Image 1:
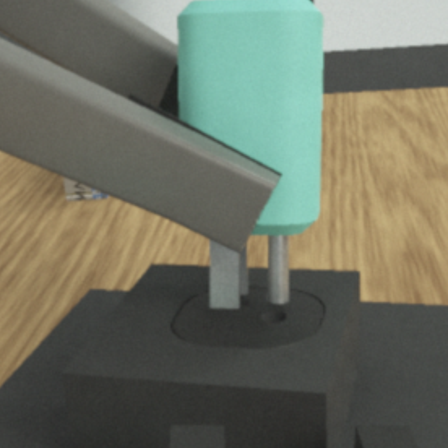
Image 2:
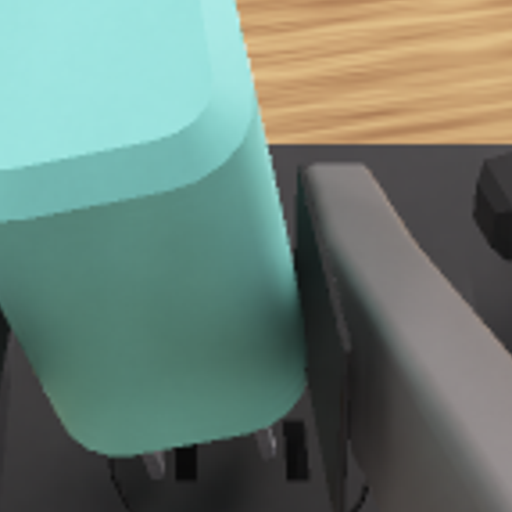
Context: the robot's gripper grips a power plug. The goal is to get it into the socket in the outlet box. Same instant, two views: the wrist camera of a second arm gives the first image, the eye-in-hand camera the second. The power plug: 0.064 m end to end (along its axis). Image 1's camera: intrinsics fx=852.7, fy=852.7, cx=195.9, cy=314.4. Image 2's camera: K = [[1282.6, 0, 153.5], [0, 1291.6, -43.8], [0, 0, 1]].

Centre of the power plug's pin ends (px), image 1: (252, 302)
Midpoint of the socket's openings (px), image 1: (248, 315)
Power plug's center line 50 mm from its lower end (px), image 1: (251, 72)
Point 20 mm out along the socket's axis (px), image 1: (243, 231)
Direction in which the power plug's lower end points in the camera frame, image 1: [0.02, 0.97, 0.26]
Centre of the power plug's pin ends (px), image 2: (205, 401)
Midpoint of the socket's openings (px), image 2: (238, 407)
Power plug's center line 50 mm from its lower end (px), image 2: (113, 143)
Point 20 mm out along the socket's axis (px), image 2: (247, 320)
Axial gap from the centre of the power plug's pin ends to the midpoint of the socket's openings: 1.4 mm
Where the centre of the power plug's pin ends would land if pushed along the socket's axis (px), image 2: (205, 407)
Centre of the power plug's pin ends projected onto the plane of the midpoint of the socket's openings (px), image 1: (252, 307)
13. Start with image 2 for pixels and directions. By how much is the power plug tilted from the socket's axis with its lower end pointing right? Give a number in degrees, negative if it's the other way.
+11
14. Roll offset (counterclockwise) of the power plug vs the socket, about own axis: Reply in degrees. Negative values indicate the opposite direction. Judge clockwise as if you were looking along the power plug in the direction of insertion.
+6
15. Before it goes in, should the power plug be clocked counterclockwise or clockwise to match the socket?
clockwise
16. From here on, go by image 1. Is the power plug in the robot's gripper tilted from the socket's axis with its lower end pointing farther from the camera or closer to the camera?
Closer
